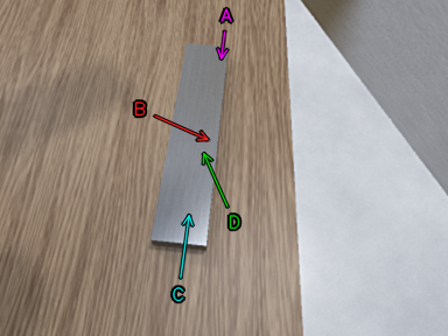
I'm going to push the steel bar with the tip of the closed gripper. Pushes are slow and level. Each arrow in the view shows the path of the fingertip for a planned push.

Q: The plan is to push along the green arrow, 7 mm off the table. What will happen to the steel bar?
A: It slides, and turns clockwise by about 10° (seen from above).
